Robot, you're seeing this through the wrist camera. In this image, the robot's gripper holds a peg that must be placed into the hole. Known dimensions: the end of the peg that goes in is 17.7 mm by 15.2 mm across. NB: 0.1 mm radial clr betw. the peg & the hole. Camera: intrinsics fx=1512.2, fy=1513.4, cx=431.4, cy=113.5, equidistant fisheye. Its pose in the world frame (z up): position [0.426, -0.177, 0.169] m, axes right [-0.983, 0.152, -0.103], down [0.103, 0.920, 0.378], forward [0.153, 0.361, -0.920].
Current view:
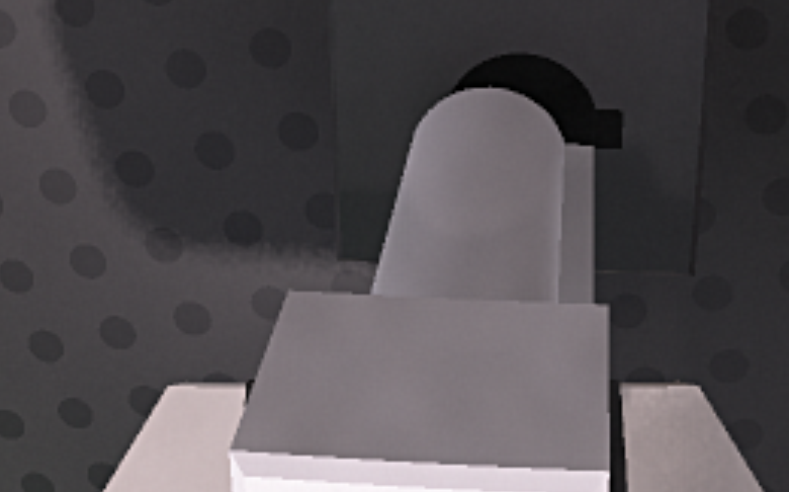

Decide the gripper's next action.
Shift the peg 3 mm right and 2 mm to the near side. Then guide it straight in.

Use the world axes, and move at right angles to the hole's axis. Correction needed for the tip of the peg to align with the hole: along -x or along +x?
-x

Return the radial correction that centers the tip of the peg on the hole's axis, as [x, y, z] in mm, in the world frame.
[-3.0, -0.9, 0.0]

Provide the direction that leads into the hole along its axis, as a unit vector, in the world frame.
[0.00, 0.00, -1.00]

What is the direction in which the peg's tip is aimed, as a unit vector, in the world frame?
[0.01, 0.00, -1.00]

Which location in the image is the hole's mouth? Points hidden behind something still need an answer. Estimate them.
[520, 126]

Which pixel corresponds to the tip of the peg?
[488, 157]

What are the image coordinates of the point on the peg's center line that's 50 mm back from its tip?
[442, 453]

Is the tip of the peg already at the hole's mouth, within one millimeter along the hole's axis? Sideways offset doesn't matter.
No

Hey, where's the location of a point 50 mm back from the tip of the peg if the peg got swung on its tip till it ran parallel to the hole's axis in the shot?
[437, 453]

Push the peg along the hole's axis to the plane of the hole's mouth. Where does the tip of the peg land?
[492, 137]

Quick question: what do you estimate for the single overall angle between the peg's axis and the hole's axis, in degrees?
0.4 deg
